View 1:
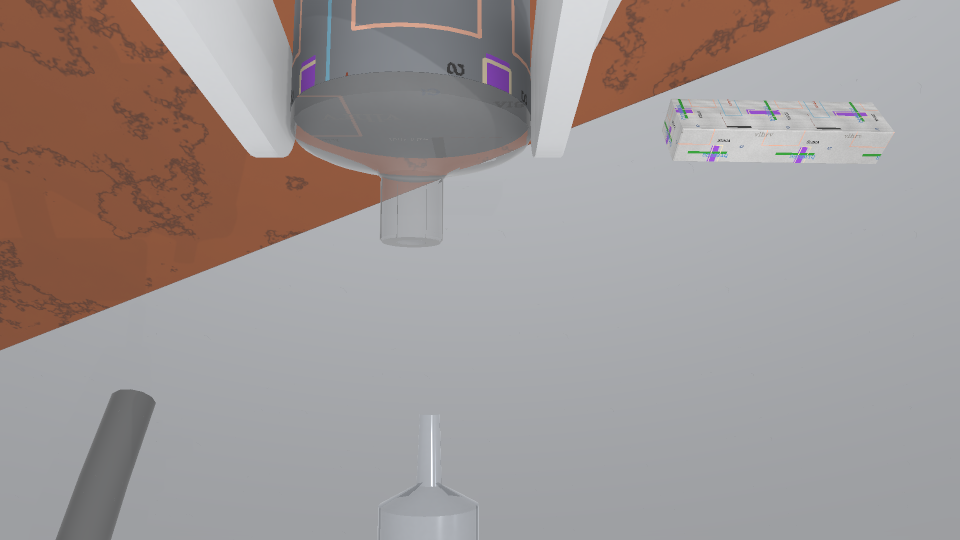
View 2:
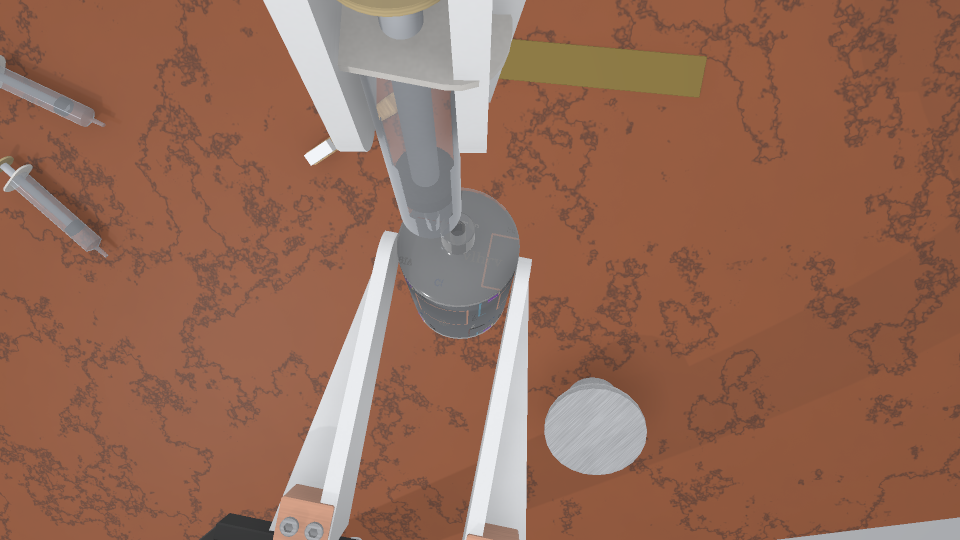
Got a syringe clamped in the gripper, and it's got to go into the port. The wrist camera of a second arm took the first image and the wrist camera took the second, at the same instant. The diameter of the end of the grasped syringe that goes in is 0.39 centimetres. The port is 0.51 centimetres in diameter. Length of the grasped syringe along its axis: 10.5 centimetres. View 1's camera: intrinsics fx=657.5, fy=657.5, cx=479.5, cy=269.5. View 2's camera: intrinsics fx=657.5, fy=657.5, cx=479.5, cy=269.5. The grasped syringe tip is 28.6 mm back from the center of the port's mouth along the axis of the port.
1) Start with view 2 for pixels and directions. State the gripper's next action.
Shift the syringe 7 mm right and 8 mm away from the camera. Then slide it straight in.
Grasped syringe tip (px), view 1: (429, 414)
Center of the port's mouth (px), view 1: (411, 242)
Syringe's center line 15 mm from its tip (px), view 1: (428, 515)
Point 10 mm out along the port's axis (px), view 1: (410, 299)
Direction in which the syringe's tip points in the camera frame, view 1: [0.00, -0.99, 0.13]
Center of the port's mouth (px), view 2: (457, 228)
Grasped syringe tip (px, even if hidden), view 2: (433, 226)
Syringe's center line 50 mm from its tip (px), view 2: (421, 146)
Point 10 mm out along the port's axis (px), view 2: (457, 217)
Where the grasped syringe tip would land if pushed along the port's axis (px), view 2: (438, 254)
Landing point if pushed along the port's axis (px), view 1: (431, 231)
